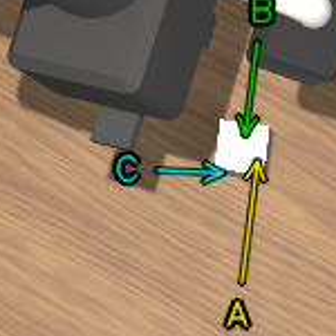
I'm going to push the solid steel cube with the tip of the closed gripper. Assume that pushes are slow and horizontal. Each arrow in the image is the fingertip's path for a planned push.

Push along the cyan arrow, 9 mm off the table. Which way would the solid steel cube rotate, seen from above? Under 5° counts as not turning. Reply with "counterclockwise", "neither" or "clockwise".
counterclockwise
